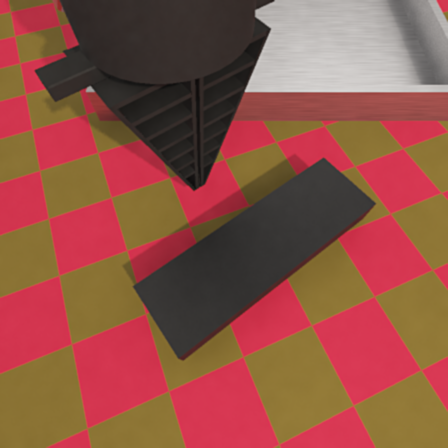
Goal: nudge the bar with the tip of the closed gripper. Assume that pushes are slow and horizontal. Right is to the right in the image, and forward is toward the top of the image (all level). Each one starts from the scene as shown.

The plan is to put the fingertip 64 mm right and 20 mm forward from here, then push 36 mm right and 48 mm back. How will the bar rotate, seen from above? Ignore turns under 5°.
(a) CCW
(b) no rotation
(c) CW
c

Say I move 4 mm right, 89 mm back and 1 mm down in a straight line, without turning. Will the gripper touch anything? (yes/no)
yes

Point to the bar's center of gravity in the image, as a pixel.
[260, 248]

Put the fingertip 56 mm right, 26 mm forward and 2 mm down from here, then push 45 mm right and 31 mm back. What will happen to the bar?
It slides, and turns clockwise by about 20° (seen from above).

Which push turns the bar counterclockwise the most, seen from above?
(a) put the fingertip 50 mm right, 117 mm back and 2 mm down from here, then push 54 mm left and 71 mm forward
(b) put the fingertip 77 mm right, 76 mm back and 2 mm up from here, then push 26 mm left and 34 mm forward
(b)

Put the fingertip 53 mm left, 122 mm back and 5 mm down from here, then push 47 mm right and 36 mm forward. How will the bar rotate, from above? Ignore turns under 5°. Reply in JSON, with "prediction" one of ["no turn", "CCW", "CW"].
{"prediction": "no turn"}
